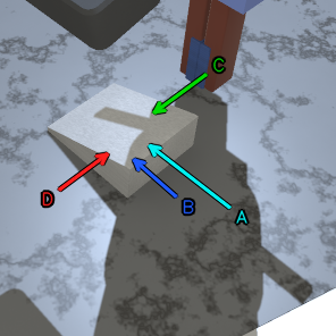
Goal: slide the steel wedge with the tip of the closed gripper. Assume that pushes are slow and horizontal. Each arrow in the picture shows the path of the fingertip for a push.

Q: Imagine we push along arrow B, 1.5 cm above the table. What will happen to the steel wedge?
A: It slides, and turns clockwise by about 10° (seen from above).
